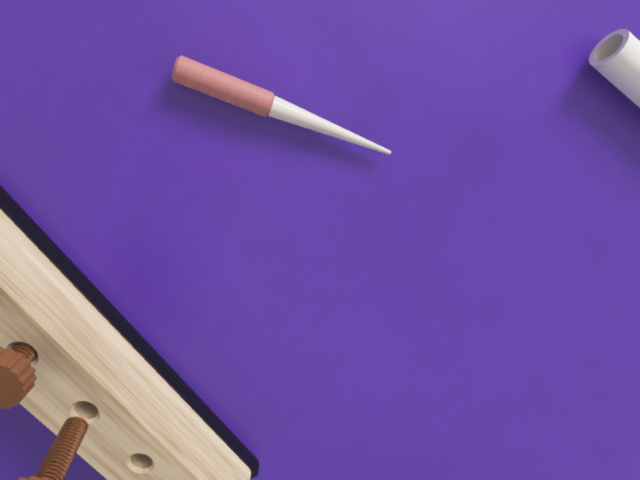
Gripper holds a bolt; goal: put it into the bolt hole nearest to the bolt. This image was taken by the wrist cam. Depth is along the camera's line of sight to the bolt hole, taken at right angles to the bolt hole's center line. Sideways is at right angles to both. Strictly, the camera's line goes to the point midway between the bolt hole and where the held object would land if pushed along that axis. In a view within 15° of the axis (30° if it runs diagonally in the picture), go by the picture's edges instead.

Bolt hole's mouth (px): (84,412)
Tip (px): (76,424)
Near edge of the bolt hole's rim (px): (89,405)
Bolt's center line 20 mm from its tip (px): (50,475)
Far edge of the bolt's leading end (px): (72,431)
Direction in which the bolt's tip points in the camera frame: [-0.11, -0.38, 0.92]
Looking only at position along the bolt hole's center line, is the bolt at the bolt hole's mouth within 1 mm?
No
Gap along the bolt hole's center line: 5.7 mm
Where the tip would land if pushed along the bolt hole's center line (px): (84,412)
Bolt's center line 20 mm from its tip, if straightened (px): (43,475)
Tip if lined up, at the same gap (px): (76,424)
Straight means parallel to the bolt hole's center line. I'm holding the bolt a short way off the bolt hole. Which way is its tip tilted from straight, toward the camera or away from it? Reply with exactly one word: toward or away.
away
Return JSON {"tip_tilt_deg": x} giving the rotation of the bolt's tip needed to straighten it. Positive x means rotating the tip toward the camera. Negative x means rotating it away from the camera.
{"tip_tilt_deg": 3.6}
